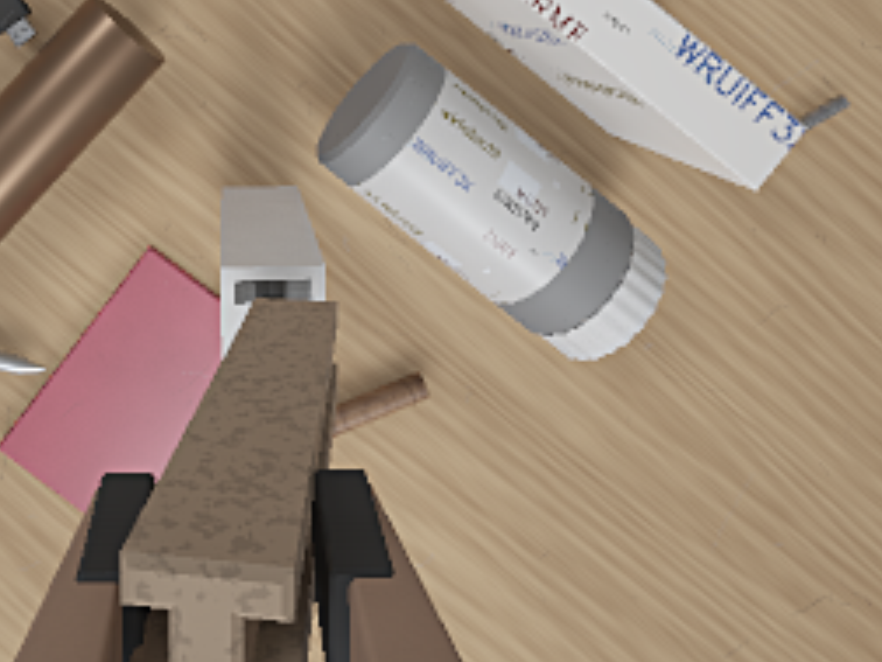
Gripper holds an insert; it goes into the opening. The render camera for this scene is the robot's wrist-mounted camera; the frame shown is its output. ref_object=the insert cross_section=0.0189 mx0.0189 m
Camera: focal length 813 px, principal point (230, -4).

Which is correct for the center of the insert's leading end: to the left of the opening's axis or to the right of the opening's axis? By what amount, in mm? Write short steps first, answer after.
Tip at (296, 340), opening at (273, 319)
Gap along the axis ≈ 11.2 mm
Pushed straight in, it lands at (292, 320)
Its miss has a component of 18.4 px right
Scale that way ≈ 4.1 px/mm
Offset = 18.4 / 4.1 = 4.5 mm
Answer: 4.5 mm right
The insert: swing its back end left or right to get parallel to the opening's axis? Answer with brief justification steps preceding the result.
Tip at (296, 340)
50 mm back along its center line: (269, 435)
If it were straight, that would be at (322, 470)
The difference has a component of 46.5 px left
At about 5.91 px/mm, that's 46.5 / 5.91 = 7.9 mm
Its back end leans asin(7.9 / 50) = 9° that way, so its tip points right
Answer: right
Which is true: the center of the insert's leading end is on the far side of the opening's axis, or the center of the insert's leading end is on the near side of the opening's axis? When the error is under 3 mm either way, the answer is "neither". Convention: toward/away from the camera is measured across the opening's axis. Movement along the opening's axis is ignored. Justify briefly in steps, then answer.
Tip at (296, 340), opening at (273, 319)
Gap along the axis ≈ 11.2 mm
Pushed straight in, it lands at (292, 320)
Its miss has a component of 4.6 px to the far side
Scale that way ≈ 4.08 px/mm
Offset = 4.6 / 4.08 = 1.1 mm
Answer: neither
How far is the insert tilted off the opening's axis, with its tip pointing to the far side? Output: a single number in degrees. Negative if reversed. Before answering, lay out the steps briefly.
Tip at (296, 340)
50 mm back along its center line: (269, 435)
If it were straight, that would be at (322, 470)
The difference has a component of 39.7 px to the near side
At about 5.86 px/mm, that's 39.7 / 5.86 = 6.8 mm
Its back end leans asin(6.8 / 50) = 8° that way, so its tip points to the far side
Answer: 8
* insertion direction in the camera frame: [-0.01, -0.01, 1.00]
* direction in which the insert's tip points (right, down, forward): [0.17, 0.09, 0.98]
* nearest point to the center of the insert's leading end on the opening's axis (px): (276, 339)
